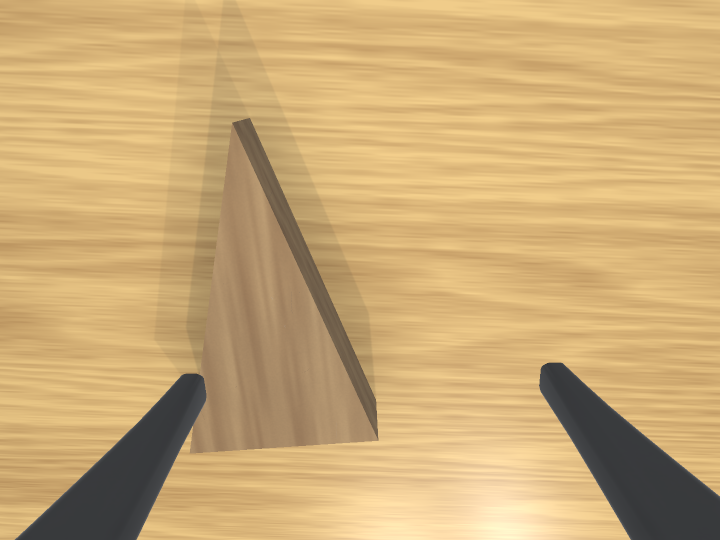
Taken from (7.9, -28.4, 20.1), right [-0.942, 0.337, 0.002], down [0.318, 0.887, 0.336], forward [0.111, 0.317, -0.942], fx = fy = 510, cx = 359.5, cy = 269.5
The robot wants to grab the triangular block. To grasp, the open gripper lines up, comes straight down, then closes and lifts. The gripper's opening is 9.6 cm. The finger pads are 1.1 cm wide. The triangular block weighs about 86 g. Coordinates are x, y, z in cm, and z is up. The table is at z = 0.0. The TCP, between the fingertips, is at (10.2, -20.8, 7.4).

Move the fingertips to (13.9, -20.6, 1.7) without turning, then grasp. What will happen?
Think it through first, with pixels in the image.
Open fingertips: (163, 341) and (402, 333)
Their height above the table: 1.7 cm
Way in: clear.
The fingers overlap it by 1.2 cm from their tips.
Width at the pads: 5.2 cm
Once gripped, the pads press on it about 15° from head-on.
Weight: about 86 g
Center of mass: (274, 337), 0.1 cm horizontally from the middle of where it's gripped
The pads can hold that.
Answer: It's held firmly, and lifts cleanly.

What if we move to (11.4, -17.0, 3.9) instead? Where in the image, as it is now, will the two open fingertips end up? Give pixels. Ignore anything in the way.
(247, 428) and (501, 420)

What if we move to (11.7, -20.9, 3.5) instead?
(197, 339) and (463, 331)

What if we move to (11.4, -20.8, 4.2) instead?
(200, 347) and (476, 338)
